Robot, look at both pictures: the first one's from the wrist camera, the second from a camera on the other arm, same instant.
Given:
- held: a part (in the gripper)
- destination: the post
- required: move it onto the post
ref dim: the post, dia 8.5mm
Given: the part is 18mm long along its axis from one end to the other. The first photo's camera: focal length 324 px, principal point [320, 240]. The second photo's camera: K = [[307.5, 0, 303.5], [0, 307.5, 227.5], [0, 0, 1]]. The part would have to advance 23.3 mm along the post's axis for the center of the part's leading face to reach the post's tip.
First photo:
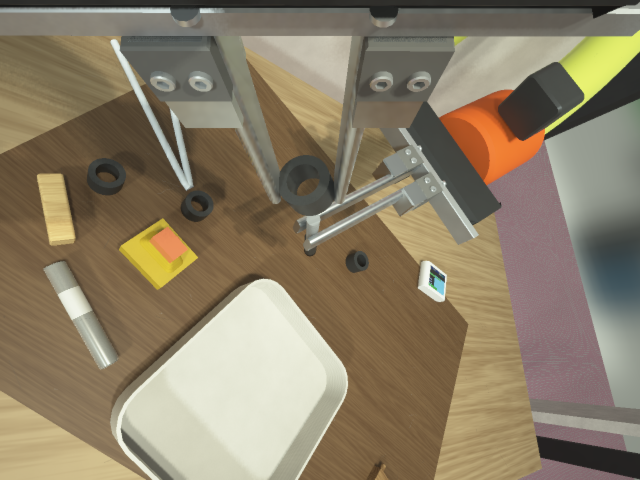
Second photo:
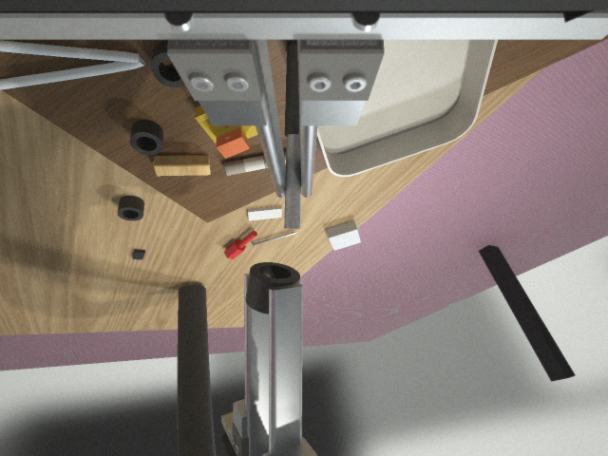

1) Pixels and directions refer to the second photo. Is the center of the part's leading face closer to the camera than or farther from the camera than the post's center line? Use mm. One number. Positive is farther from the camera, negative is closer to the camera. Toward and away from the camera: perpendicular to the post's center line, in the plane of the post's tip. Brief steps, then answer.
The second photo: leading end at [275, 271], post at [292, 228]
The first photo: leading end at [311, 192], post at [313, 219]
Let g be the gap along the axis, d the offset away from the second photo's camera, and s the offset to the right in the second photo
s ≈ -8.3 mm
In the second photo it looks 23.3 mm out along the axis: 1.0 g - 0.01 d = 23.3
In the first photo it looks -2.6 mm across the axis (right is positive): -0.84 d + 0.55 s = -2.6
Solving: g = 23.3 mm, d = -2.3 mm
Answer: -2.3

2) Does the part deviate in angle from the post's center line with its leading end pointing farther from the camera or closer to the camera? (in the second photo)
Closer

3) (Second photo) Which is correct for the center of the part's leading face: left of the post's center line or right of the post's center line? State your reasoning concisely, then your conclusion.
Leading end at [275, 271], post at [292, 228]
Gap along the axis ≈ 23.3 mm
Pushed straight on, it lands at [276, 228]
Its miss has a component of 15.4 px left
Scale that way ≈ 1.87 px/mm
Offset = 15.4 / 1.87 = 8.2 mm
Answer: Left
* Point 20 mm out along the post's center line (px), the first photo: [314, 209]
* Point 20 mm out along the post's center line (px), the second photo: [291, 265]
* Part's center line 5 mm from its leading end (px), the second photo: [274, 280]
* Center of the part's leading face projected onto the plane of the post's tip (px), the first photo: [310, 206]
